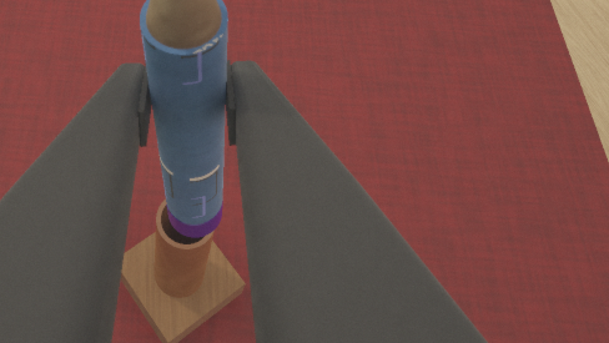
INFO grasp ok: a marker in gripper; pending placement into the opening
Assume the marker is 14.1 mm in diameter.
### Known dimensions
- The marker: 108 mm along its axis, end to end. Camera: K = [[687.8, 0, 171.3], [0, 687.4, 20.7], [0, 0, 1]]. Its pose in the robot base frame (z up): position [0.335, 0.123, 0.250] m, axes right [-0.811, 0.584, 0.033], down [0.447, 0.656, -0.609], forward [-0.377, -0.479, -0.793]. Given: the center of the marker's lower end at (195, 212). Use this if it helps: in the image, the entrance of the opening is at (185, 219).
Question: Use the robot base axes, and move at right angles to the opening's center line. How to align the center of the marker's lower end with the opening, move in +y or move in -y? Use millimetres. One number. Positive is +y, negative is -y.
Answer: -5.3
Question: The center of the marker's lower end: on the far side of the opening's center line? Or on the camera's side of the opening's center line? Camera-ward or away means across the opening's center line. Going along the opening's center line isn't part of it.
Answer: camera's side
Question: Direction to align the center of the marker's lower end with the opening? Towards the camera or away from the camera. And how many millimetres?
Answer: away, 5.3 mm
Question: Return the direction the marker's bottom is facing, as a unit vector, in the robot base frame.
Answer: [-0.08, 0.02, -1.00]
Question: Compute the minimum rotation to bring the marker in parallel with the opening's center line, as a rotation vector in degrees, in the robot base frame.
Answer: [-1, -5, 0]
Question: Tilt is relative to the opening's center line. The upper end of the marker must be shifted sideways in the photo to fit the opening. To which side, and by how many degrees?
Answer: Right, 4°
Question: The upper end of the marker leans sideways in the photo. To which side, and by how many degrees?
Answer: Left, 4°
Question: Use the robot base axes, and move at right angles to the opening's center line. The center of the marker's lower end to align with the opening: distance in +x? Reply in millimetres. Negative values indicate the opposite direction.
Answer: -2.2
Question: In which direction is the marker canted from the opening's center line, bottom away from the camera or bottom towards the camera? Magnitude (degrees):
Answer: away, 2°
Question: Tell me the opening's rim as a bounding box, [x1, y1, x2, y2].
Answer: [160, 195, 211, 244]
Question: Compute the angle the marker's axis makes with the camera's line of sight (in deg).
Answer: 20°
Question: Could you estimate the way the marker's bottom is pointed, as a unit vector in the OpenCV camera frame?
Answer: [0.05, 0.58, 0.81]
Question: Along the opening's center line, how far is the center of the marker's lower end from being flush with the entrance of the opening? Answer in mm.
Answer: 19.4 mm
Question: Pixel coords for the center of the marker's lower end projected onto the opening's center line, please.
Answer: (189, 191)
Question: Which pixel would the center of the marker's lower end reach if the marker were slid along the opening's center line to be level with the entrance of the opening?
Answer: (191, 238)
